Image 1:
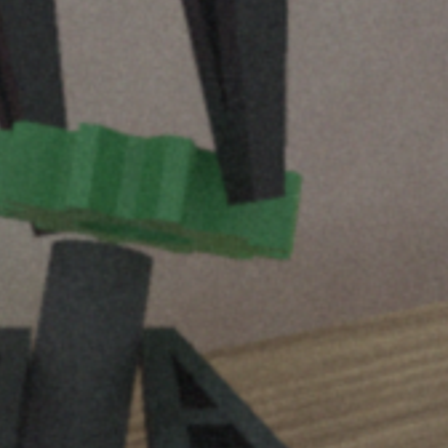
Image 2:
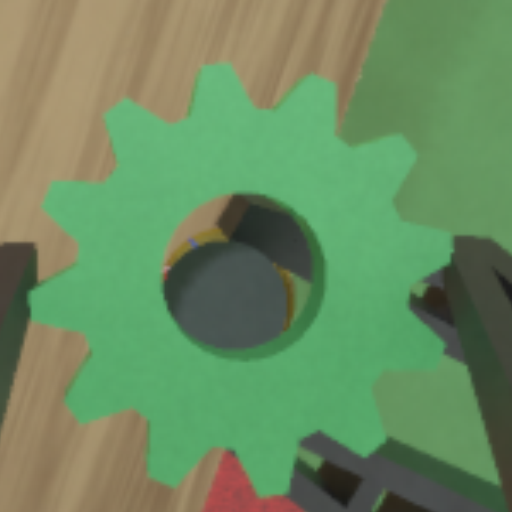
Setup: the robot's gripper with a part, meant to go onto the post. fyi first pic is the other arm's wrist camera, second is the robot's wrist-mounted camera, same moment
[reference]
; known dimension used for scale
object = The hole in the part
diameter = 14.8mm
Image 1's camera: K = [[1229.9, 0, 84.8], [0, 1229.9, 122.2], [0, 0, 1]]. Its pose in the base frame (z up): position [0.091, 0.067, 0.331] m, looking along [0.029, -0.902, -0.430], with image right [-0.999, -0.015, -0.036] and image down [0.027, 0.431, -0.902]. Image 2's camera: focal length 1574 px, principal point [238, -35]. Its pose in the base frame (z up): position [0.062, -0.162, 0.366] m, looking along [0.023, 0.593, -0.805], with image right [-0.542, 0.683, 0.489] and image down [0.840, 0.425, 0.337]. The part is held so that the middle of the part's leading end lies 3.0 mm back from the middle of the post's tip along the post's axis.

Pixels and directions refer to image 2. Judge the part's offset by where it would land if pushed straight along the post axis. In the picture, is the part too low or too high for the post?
It's too high in the picture.

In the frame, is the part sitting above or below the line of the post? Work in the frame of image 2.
Above

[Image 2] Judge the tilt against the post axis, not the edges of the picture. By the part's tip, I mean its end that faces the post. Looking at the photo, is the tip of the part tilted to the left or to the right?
To the left.

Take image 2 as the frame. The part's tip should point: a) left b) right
b

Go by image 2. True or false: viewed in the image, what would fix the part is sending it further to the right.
False

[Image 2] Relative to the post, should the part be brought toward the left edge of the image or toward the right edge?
It should be brought toward the left edge.

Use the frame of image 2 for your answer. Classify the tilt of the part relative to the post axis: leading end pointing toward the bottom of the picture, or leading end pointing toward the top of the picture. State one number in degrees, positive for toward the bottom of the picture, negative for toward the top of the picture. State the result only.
-3

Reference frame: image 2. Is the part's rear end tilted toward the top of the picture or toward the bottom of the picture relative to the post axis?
Down

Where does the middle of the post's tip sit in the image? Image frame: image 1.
[102, 252]

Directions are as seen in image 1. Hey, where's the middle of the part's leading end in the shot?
[134, 233]

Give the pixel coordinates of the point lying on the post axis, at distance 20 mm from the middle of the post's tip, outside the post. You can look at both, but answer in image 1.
[128, 94]

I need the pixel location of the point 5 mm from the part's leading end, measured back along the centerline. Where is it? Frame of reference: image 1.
[141, 192]

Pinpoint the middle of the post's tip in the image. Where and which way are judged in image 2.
[223, 305]

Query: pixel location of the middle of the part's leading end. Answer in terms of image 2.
[235, 270]

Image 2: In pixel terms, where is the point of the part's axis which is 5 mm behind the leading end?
[240, 273]

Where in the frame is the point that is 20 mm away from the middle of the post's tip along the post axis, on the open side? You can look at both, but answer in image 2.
[220, 311]

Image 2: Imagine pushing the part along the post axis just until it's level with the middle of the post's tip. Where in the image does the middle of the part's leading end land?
[235, 270]

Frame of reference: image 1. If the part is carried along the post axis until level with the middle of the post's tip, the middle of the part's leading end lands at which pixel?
[131, 257]

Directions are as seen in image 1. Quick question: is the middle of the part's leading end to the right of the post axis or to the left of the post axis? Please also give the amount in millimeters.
Right, 3.5 mm
